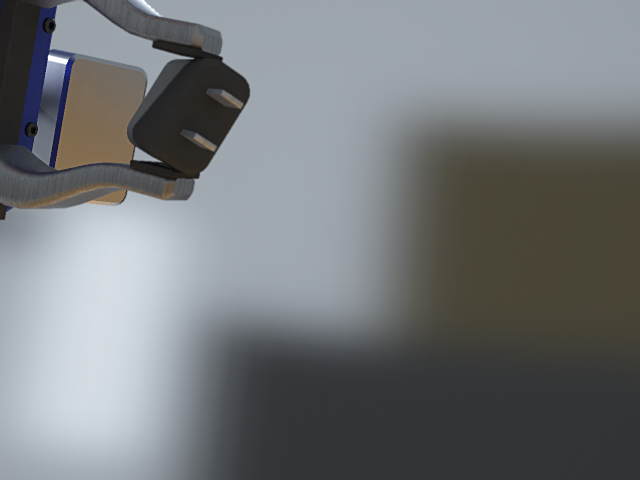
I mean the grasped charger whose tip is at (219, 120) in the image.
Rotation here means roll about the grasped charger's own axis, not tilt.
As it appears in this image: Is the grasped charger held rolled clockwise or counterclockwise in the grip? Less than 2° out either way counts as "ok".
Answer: clockwise

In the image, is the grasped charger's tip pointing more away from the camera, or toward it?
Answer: toward
